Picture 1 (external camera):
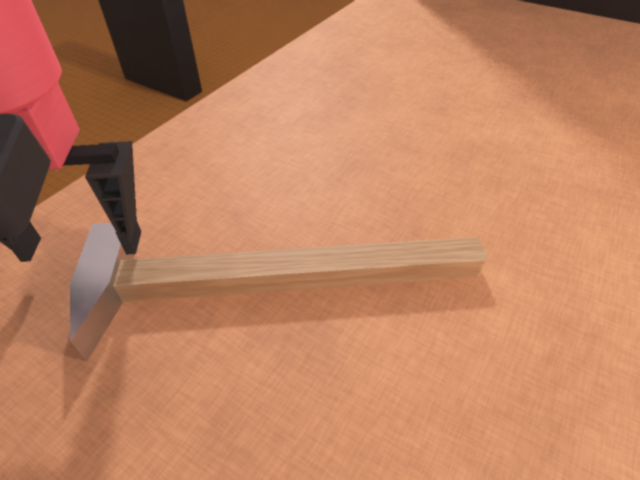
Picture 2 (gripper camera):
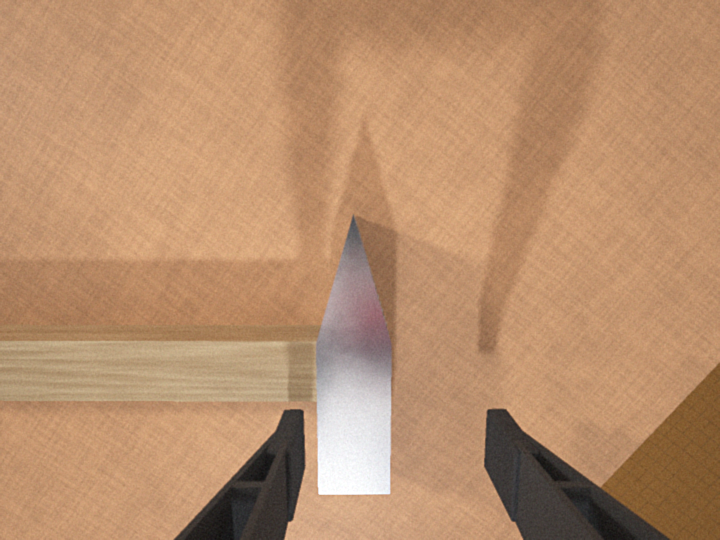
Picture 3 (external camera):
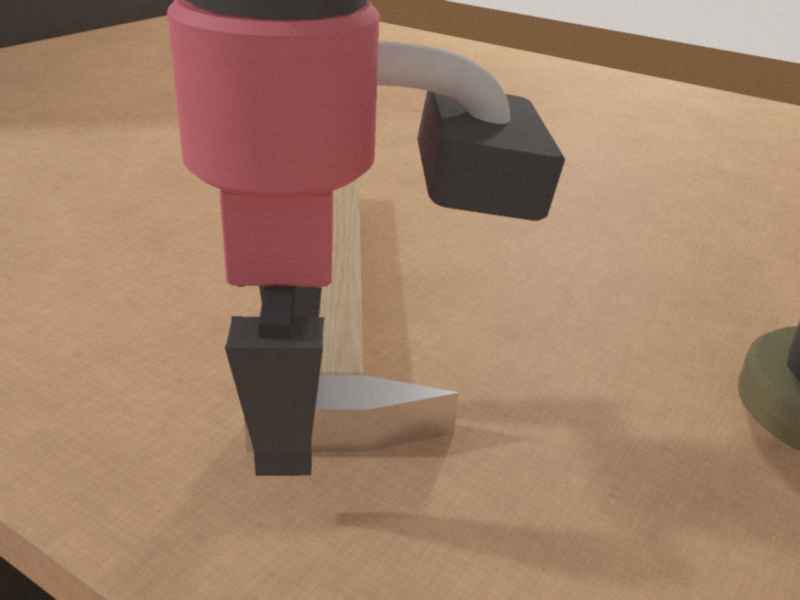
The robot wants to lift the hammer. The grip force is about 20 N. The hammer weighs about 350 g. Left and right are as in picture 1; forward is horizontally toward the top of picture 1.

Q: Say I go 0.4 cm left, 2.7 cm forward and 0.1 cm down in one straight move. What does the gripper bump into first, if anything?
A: Nothing
